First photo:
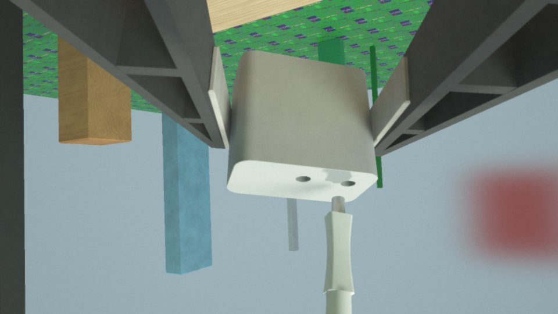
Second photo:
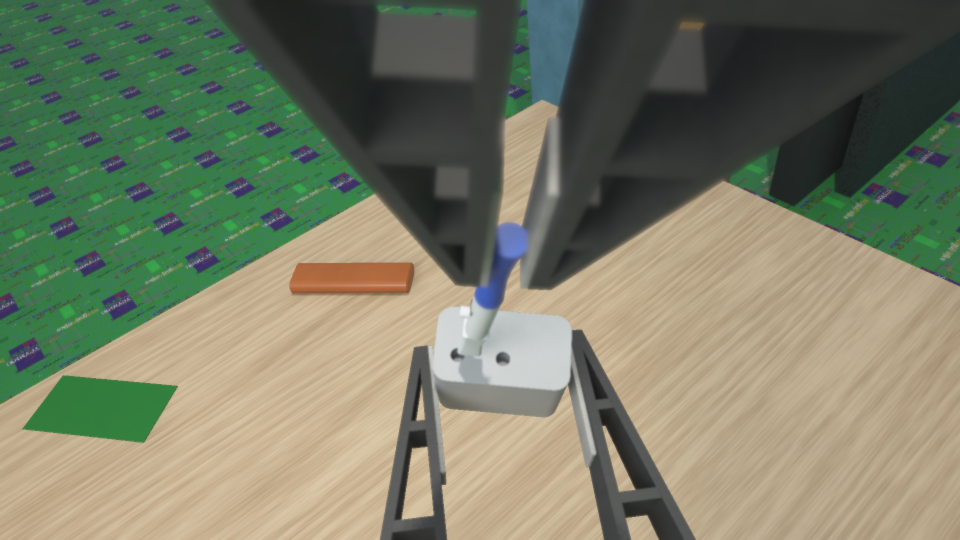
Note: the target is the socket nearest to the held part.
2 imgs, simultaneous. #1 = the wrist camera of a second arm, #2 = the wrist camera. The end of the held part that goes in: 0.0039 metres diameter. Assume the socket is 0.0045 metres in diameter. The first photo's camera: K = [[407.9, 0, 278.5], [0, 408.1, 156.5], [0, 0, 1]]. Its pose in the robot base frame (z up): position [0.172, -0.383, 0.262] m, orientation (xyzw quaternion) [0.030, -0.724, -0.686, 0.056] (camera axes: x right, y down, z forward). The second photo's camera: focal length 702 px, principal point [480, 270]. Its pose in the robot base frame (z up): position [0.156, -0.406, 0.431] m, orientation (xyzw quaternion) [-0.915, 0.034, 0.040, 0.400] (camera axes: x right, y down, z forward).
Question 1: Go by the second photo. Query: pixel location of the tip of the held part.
[468, 350]

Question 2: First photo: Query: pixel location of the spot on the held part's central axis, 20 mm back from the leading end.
[338, 265]

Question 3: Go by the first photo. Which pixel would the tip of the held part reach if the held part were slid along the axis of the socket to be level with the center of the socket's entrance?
[337, 182]

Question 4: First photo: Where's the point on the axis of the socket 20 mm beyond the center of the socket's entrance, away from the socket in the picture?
[353, 250]

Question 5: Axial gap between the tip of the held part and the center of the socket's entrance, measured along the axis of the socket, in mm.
5.0 mm

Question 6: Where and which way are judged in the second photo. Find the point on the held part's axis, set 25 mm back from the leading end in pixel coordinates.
[476, 330]

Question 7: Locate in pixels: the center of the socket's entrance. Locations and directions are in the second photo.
[457, 354]

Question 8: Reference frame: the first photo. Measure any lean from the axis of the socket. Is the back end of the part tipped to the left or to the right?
left

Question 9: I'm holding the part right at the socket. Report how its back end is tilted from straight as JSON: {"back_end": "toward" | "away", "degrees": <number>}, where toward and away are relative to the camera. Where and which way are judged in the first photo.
{"back_end": "toward", "degrees": 6.7}

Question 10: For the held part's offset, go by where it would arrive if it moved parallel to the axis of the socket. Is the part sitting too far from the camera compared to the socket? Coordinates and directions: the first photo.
No

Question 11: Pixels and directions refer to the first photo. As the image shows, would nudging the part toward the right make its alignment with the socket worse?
No

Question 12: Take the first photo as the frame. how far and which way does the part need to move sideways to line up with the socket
3.2 mm right

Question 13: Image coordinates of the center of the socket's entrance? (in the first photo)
[347, 183]

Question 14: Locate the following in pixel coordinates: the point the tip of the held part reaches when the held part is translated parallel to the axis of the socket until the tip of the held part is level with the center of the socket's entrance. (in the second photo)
[468, 355]

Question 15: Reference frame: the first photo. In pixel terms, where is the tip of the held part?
[338, 198]

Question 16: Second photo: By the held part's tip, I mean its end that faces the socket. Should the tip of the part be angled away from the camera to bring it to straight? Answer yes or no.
no

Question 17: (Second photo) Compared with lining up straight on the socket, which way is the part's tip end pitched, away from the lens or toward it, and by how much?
Away from the lens, 5.6°
